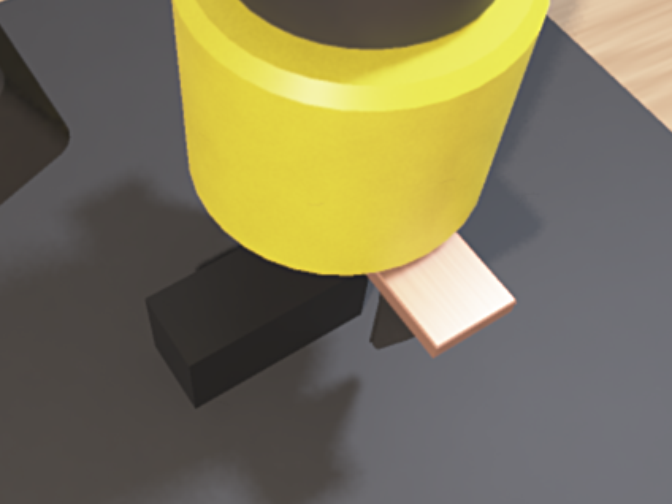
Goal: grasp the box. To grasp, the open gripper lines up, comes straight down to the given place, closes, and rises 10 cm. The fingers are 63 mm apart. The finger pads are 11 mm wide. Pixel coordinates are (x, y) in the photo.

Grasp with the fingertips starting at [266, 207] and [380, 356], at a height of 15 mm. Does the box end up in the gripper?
Yes.
